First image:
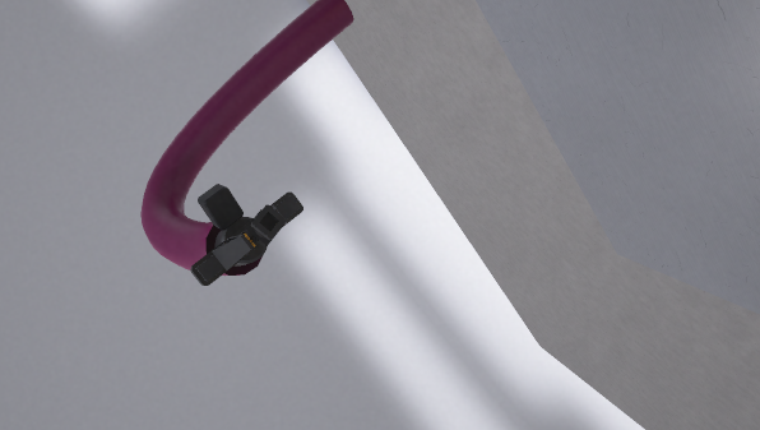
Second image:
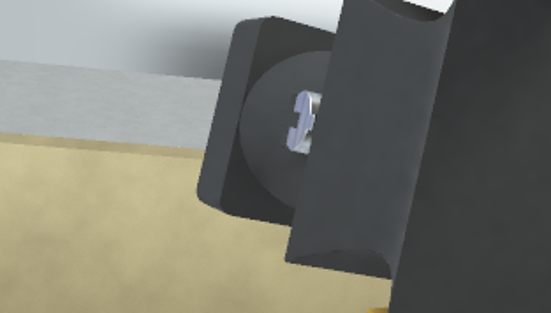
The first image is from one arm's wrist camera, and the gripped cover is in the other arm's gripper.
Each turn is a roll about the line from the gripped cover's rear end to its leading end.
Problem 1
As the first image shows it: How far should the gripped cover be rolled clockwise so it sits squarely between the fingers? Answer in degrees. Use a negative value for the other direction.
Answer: 13
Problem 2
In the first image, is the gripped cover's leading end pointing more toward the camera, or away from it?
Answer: toward
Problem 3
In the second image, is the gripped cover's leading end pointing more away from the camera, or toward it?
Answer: away
